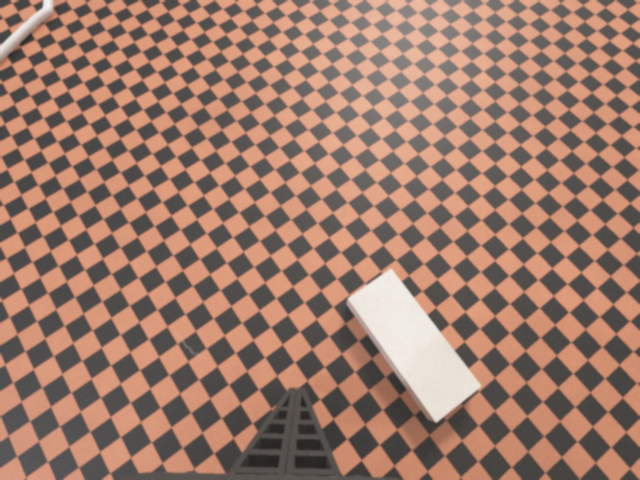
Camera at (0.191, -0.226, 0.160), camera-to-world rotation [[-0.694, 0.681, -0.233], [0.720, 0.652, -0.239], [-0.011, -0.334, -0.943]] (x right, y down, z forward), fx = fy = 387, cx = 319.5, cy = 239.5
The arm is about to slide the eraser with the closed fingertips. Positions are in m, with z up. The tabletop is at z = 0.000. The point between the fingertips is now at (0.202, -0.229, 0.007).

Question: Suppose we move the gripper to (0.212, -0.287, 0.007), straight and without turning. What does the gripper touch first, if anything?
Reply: Nothing

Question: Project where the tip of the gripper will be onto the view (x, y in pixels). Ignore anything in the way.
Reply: (175, 304)
